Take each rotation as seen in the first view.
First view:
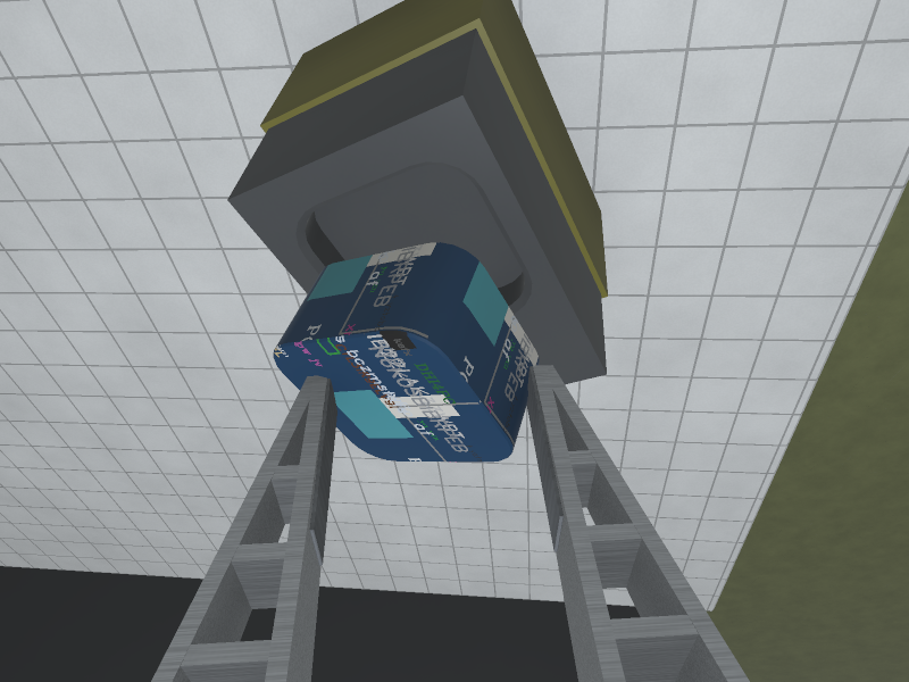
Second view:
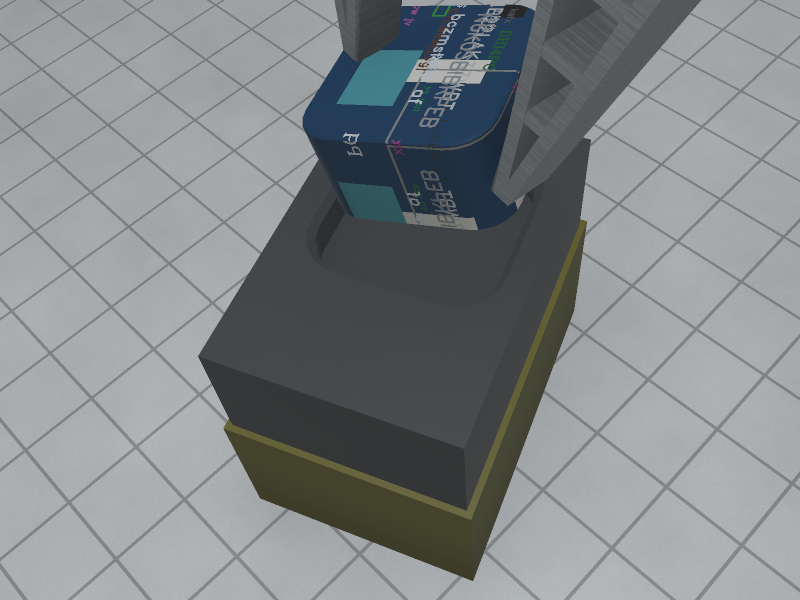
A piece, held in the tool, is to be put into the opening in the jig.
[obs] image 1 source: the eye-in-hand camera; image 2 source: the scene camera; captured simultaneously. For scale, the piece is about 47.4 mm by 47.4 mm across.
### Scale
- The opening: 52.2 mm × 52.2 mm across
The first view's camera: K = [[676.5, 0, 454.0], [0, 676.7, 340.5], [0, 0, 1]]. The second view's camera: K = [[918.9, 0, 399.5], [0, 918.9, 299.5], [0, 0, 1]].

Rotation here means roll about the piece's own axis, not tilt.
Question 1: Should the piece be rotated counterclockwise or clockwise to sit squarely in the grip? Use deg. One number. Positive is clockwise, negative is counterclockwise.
30

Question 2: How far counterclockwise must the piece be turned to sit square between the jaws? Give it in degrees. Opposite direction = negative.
-30
